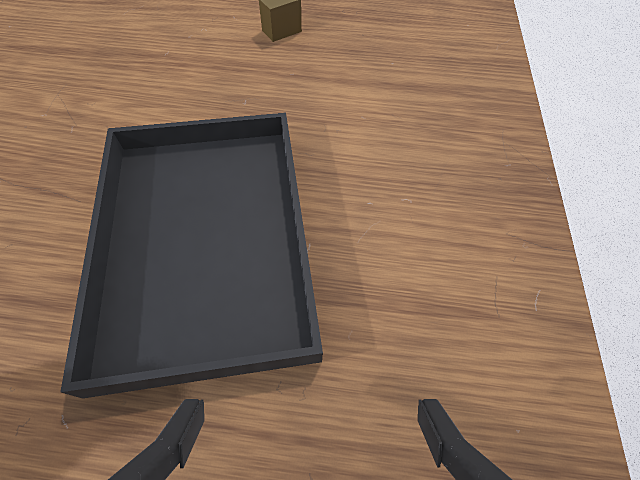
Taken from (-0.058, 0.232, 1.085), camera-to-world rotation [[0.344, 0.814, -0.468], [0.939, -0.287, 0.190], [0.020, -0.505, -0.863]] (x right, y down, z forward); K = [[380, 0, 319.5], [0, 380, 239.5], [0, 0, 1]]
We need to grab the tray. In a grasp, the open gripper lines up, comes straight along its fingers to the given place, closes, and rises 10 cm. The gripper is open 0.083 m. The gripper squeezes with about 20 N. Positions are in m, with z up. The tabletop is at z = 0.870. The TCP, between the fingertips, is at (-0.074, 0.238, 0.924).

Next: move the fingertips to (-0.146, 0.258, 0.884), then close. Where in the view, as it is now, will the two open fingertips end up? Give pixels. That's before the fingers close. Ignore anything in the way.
(231, 277) and (375, 278)

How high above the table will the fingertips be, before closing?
0.014 m

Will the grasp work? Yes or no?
Yes

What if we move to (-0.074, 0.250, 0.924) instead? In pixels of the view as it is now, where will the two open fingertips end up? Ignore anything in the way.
(236, 397) and (446, 397)
